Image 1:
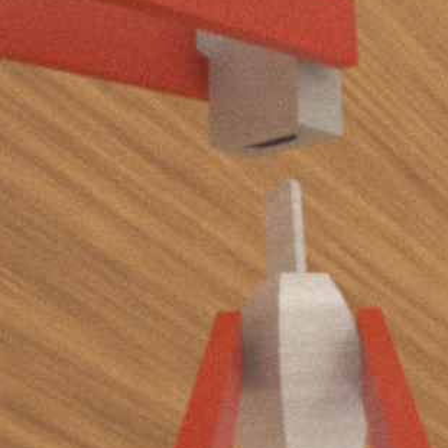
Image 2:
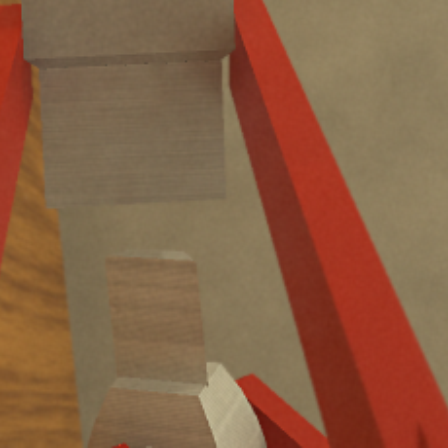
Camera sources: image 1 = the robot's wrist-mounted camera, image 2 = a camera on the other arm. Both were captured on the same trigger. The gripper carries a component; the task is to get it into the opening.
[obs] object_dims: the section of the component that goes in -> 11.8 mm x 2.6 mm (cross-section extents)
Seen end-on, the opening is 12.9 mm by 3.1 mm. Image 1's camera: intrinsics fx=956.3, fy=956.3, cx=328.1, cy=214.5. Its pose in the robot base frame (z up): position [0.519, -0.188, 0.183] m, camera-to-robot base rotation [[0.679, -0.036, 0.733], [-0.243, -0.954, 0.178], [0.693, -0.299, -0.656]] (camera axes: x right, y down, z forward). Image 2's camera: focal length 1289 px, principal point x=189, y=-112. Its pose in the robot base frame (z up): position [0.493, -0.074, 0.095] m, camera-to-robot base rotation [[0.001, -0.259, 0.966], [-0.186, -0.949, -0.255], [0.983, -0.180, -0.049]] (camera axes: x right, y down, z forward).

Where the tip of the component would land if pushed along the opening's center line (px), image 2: x=151, y=187
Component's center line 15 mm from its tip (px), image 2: x=165, y=372
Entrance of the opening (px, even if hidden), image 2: x=135, y=188
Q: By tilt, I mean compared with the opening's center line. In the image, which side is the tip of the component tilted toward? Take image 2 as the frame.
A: Left
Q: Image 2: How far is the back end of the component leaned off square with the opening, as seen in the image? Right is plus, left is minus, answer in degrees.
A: 3°
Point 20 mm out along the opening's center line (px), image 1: x=276, y=259
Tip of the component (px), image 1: x=283, y=188
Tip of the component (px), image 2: x=153, y=253
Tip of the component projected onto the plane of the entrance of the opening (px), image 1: x=282, y=140
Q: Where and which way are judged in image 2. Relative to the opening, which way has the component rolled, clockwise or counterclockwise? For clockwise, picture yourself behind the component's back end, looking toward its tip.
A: Counterclockwise
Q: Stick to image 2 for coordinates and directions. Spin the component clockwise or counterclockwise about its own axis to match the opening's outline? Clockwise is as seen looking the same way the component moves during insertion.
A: Clockwise
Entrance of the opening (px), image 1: x=274, y=142
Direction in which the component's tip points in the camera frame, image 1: [-0.07, -0.97, 0.22]
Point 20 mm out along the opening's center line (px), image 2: x=142, y=349
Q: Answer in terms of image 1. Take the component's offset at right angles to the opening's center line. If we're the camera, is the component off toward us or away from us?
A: toward us
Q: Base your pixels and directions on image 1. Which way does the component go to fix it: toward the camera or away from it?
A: Away from the camera, 1.2 mm.
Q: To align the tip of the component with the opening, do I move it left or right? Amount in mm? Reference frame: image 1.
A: Left, 1.4 mm
